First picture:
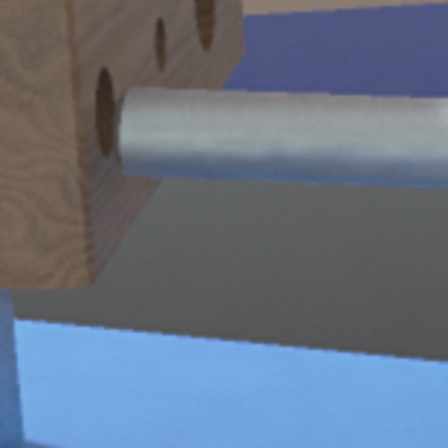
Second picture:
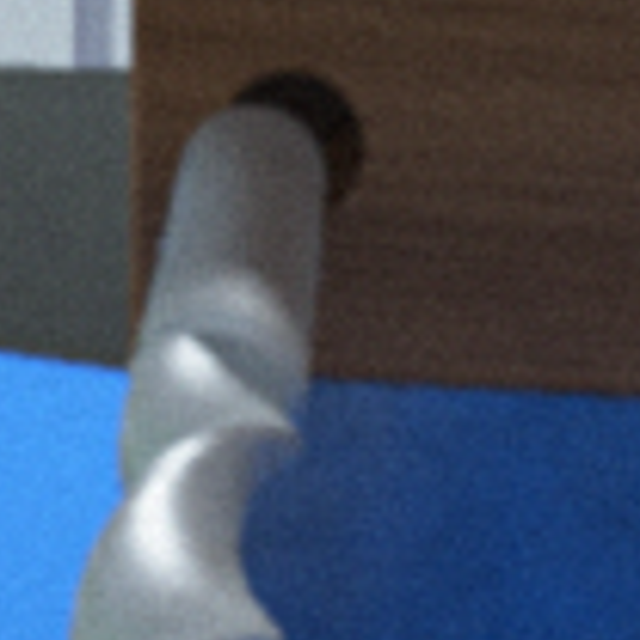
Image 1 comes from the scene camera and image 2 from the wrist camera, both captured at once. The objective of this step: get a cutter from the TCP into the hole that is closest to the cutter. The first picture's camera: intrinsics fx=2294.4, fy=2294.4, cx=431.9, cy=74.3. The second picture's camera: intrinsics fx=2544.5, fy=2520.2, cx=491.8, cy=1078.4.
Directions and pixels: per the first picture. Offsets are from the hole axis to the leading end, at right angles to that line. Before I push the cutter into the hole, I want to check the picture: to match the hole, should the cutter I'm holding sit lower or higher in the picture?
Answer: higher

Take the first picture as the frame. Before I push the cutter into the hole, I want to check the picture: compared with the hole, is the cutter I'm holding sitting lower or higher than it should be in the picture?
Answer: lower

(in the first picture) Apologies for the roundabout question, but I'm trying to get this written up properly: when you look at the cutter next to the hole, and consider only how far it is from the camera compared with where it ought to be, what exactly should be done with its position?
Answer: Move it farther from the camera

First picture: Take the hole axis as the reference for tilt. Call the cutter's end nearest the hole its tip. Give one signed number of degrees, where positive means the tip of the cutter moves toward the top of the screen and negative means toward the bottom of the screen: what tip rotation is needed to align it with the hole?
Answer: -3
